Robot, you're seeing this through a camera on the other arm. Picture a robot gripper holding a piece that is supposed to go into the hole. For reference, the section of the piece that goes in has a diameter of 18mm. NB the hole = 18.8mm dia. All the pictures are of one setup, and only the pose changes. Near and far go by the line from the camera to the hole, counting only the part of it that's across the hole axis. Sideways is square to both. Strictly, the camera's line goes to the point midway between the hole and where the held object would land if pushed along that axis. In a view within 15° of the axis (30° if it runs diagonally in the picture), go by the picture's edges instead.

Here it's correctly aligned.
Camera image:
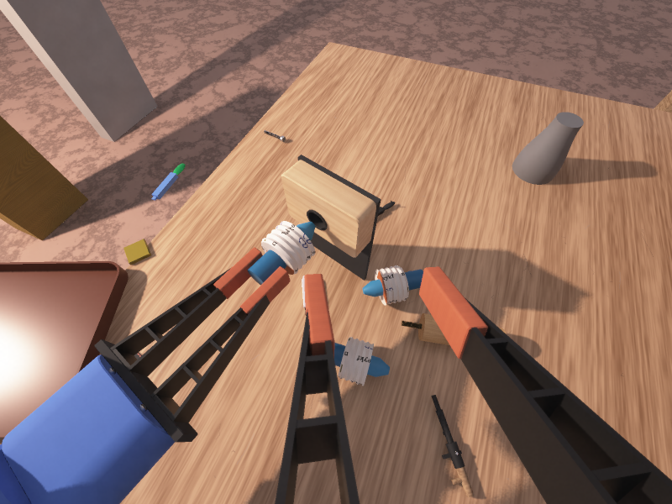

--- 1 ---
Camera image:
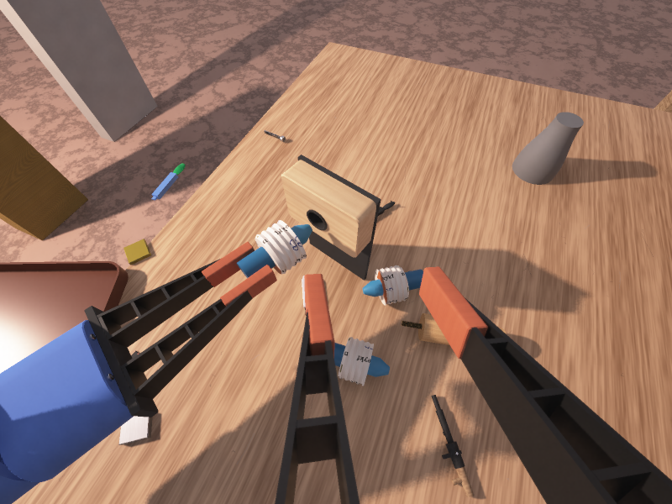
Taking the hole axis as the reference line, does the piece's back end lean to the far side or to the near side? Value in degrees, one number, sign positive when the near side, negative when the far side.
-6
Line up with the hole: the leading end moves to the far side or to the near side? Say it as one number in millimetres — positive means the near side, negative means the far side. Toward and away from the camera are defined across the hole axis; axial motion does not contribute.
0
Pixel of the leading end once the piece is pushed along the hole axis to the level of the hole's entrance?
(316, 221)
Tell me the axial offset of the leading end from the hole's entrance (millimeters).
9

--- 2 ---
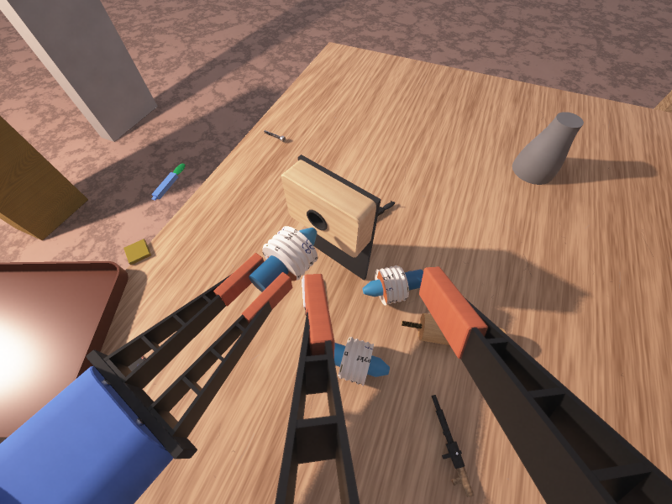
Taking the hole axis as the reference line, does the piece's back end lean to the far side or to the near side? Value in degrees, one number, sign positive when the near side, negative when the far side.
3
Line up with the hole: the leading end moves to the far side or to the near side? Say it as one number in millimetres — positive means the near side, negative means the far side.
-3
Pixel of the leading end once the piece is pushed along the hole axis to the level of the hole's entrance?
(320, 223)
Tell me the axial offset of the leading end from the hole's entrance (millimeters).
9

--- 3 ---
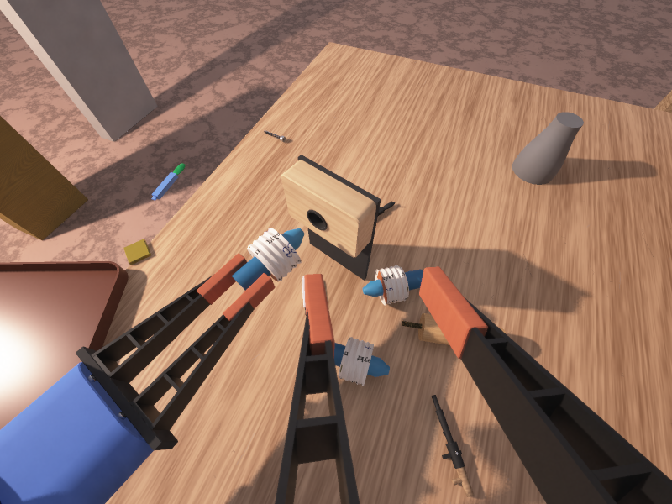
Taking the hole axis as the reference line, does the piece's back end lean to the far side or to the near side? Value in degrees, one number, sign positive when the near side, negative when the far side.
-7
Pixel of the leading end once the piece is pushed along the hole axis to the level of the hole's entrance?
(314, 218)
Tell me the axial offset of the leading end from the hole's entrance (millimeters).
17

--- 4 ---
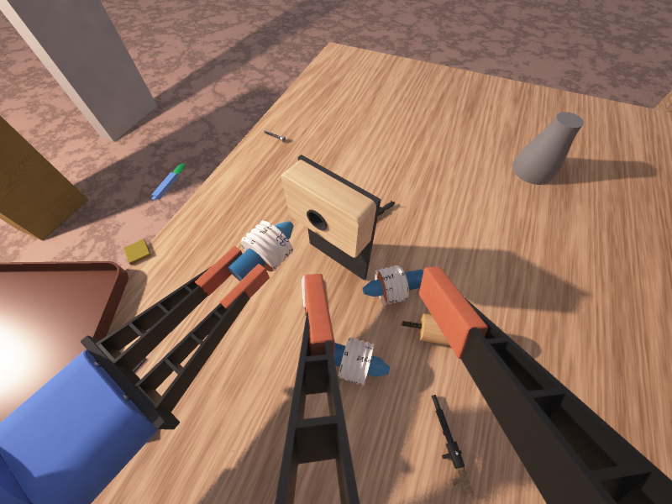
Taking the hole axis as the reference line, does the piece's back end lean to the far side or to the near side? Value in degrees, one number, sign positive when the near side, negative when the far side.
1
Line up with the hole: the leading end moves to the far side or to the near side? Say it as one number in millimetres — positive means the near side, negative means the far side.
20
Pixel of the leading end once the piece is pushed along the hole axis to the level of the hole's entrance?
(299, 215)
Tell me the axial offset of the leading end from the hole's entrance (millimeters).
12

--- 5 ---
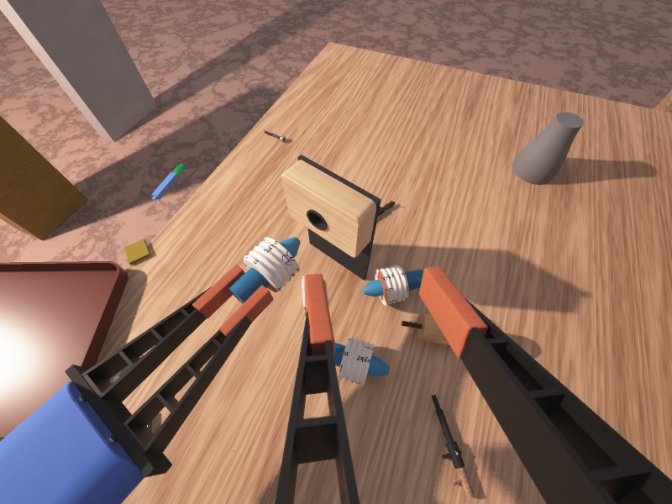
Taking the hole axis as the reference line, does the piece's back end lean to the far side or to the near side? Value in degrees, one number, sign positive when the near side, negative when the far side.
0
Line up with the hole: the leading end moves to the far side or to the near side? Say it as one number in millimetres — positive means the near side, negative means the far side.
0
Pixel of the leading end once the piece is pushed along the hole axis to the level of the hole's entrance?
(316, 221)
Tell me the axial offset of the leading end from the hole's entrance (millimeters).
26

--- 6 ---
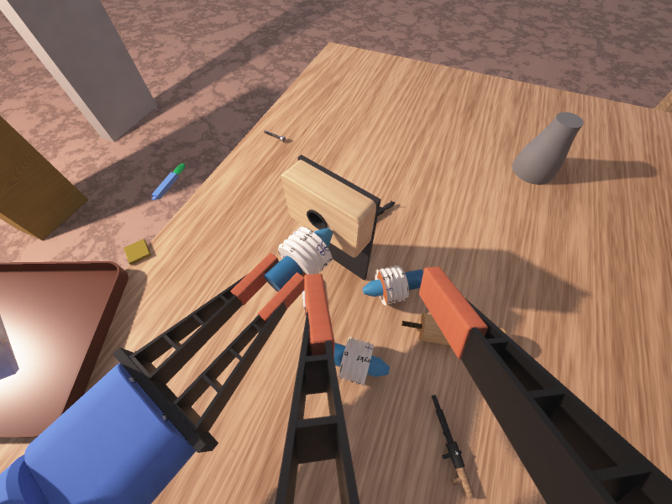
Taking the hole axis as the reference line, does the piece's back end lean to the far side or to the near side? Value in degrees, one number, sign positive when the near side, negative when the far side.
-1
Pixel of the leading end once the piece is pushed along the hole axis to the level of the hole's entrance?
(330, 230)
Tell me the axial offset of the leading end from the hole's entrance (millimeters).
1

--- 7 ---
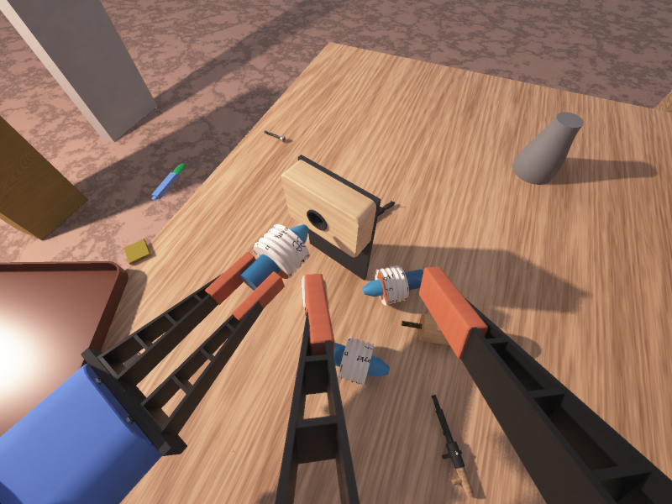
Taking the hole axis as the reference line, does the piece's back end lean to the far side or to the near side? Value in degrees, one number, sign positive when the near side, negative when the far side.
1
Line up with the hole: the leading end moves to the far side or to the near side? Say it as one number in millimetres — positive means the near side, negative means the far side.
-2
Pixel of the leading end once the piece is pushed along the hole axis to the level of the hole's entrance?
(315, 218)
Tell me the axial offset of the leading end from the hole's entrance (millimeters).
13
